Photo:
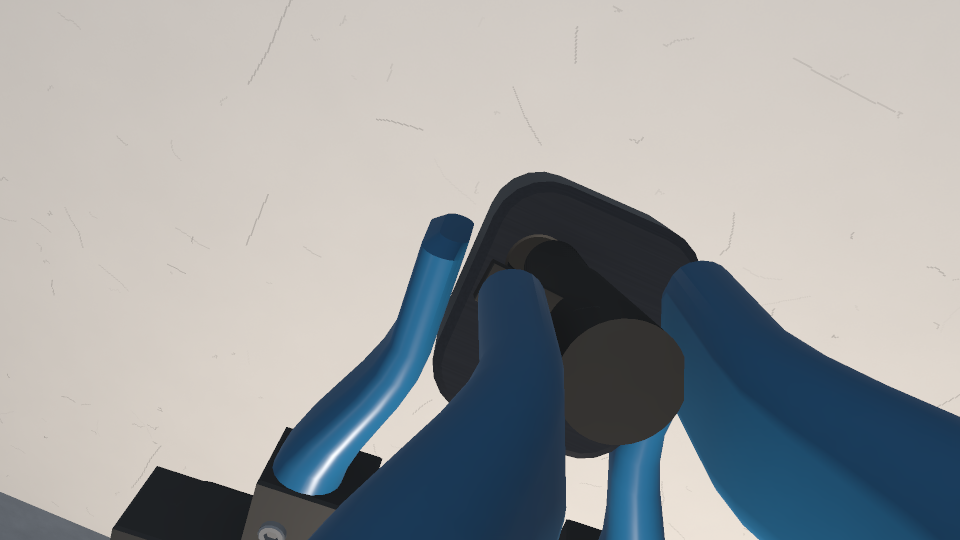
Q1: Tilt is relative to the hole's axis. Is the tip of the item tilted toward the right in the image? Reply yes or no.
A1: no

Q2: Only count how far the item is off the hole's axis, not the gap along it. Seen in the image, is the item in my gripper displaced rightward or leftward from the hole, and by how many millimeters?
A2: Rightward, 1.7 mm

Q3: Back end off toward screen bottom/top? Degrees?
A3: Toward screen bottom, 3.4°

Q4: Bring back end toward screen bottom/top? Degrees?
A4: Toward screen top, 3.4°
